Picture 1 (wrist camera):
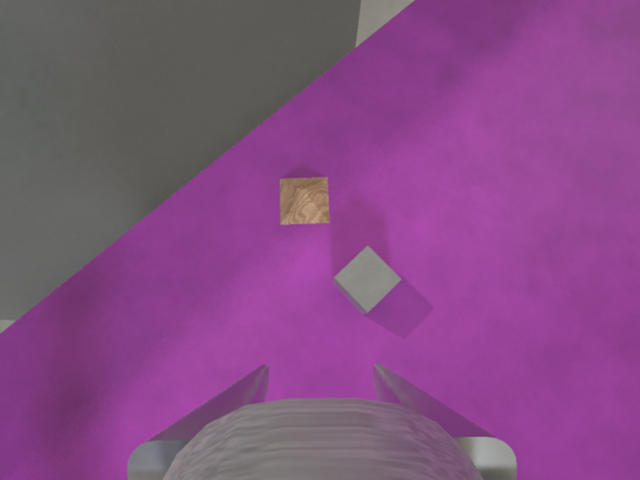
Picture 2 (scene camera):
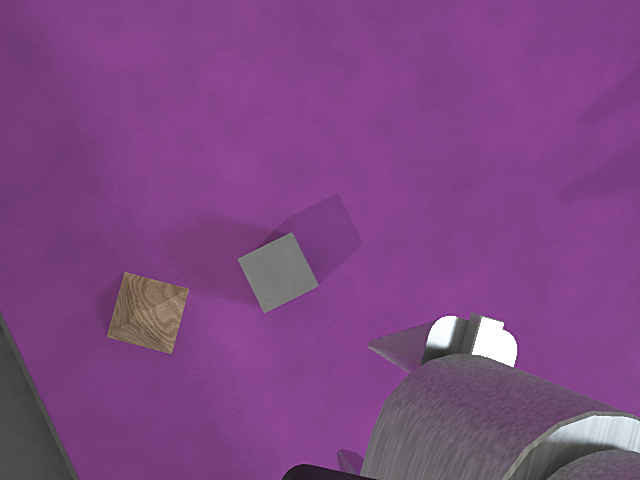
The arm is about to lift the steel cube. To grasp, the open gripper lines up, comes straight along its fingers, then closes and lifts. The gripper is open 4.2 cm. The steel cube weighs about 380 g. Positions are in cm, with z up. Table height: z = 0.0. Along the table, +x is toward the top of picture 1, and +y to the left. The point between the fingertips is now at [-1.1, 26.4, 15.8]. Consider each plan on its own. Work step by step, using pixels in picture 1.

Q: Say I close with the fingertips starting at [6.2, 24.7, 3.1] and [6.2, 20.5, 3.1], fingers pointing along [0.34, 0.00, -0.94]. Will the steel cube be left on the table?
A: Open fingertips: [342, 257] and [395, 256]
Their height above the table: 3.1 cm
Way in: clear.
The fingers overlap it by 0.7 cm from their tips.
They meet a corner or a slope.
That's too steep for friction to hold.
Answer: Yes

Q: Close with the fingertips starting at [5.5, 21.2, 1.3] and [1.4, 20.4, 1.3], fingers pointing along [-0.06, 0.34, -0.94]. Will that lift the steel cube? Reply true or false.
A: Open fingertips: [382, 269] and [394, 320]
Their height above the table: 1.3 cm
Way in: a finger hits the steel cube at [383, 267].
Answer: false
